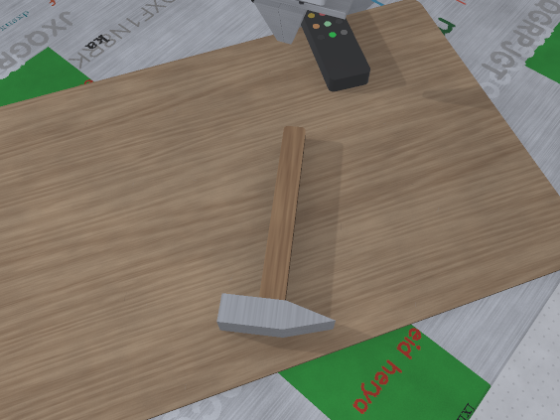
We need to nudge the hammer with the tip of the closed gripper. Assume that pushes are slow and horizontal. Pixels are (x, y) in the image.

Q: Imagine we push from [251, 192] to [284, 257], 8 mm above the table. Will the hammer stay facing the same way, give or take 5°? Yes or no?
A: No
